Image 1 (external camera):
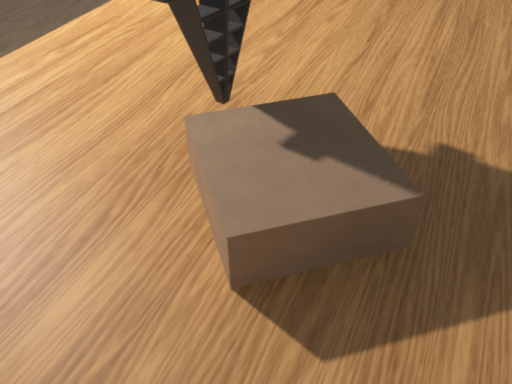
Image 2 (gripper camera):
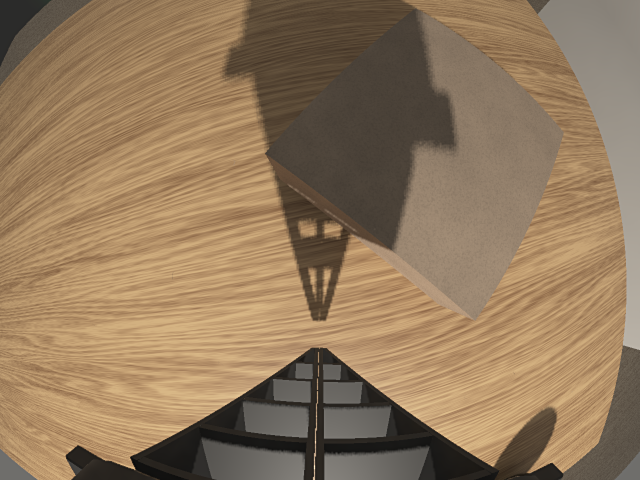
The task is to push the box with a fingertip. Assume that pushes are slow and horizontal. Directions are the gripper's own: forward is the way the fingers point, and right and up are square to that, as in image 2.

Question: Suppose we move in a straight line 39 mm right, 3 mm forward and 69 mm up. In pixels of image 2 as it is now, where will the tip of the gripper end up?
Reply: [400, 220]

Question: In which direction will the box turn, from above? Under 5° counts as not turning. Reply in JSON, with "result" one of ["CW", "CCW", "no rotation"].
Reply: {"result": "no rotation"}

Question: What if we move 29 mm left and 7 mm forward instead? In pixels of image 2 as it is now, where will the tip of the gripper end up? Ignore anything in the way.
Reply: [264, 346]

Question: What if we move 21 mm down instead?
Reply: [317, 389]

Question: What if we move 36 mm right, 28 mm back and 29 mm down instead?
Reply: [392, 432]
